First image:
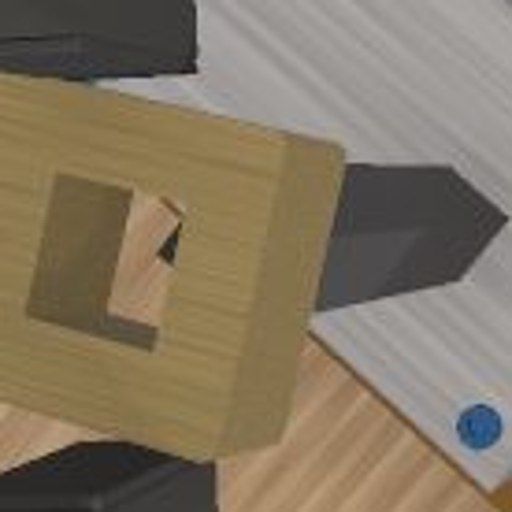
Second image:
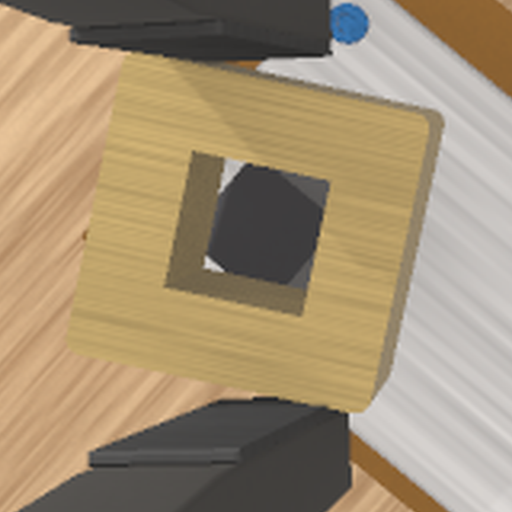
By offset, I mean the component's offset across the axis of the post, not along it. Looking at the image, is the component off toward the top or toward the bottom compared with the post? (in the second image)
It's off toward the top of the image.
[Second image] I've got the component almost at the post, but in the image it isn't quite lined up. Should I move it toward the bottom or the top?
bottom
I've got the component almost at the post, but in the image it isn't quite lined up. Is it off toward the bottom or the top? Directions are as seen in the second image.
top
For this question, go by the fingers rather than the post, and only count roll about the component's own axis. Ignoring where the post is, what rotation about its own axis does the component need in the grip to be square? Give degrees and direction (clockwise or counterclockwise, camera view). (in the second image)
15.1° counterclockwise
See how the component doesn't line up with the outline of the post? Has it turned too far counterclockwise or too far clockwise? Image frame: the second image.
counterclockwise
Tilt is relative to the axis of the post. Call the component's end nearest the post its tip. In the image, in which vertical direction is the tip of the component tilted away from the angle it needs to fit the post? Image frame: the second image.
Up
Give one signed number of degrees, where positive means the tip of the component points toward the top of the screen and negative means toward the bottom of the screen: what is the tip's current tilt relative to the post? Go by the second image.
3.6
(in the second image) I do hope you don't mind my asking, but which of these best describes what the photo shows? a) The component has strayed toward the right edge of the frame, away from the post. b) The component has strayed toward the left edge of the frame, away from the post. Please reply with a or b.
a
